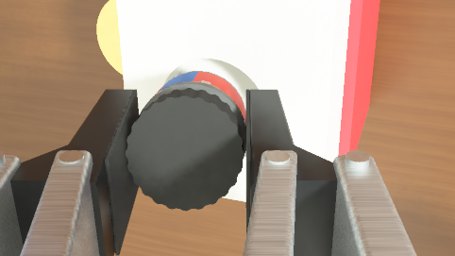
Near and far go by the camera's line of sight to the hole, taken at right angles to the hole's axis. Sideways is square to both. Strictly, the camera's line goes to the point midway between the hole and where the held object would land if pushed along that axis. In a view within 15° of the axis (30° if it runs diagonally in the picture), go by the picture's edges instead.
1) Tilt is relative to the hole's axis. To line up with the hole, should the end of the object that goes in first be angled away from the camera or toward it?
toward
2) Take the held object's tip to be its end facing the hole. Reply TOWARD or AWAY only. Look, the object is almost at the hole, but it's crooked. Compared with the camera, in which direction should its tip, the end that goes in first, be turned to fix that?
TOWARD
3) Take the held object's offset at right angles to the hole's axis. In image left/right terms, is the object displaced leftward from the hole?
Yes
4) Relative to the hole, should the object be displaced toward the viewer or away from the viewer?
Away from the viewer
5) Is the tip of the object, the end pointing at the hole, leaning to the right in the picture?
No
